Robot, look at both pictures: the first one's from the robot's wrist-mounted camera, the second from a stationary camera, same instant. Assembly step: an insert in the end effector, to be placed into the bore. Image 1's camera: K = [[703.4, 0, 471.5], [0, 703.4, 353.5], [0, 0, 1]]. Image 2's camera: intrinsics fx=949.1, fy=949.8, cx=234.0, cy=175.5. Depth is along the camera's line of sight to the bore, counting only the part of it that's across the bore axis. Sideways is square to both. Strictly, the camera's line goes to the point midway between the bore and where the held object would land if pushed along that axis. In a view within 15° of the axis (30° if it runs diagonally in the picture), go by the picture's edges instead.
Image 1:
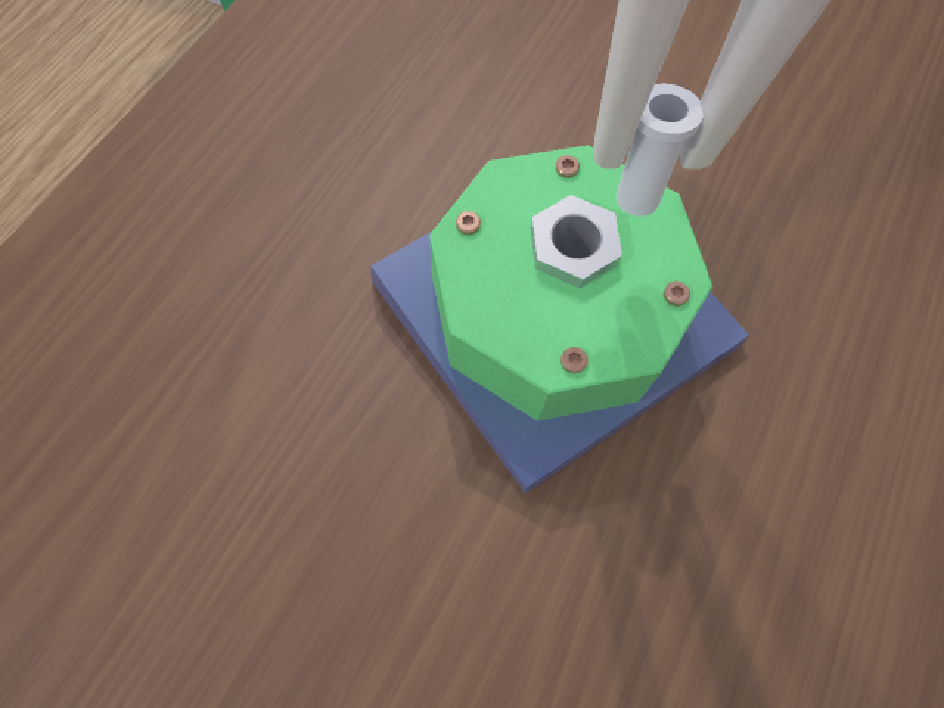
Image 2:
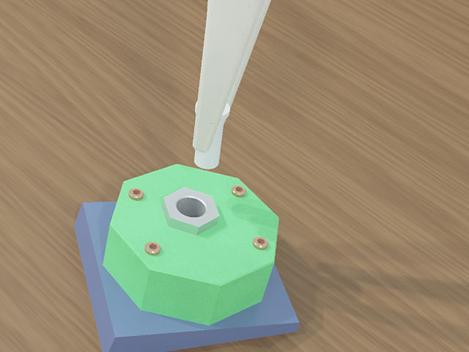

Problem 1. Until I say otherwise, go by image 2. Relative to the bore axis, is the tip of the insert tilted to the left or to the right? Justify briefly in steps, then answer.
Tip at (206, 161)
10 mm back along its center line: (209, 138)
If it were straight, that would be at (211, 139)
The difference has a component of 3.0 px to the left
At about 2.84 px/mm, that's 3.0 / 2.84 = 1.1 mm
Its back end leans asin(1.1 / 10) = 6° that way, so its tip points to the right
So: right

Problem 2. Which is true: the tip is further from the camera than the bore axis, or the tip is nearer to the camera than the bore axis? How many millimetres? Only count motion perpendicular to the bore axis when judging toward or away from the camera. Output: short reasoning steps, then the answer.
Image 2: tip at (206, 161), bore at (191, 206)
Image 1: tip at (637, 198), bore at (576, 236)
Let g be the gap along the axis, d the offset away from image 2's camera, and s the offset to the right in image 2
s ≈ 1.4 mm
In image 2 it looks 16.9 mm out along the axis: 0.76 g + 0.65 d = 16.9
In image 1 it looks 9.5 mm across the axis (right is positive): 0.88 d + 0.48 s = 9.5
Solving: g = 13.7 mm, d = 10.0 mm
So: further, 10.0 mm

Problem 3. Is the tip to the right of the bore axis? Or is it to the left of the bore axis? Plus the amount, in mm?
right, 1.4 mm
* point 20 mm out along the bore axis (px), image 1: (593, 181)
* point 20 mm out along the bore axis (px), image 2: (201, 163)
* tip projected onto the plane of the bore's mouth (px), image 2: (199, 190)
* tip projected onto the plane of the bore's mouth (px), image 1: (622, 234)

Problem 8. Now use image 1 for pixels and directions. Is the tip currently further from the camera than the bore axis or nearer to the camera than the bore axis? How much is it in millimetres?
further, 4.1 mm

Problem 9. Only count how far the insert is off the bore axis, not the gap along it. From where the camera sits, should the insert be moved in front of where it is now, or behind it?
in front
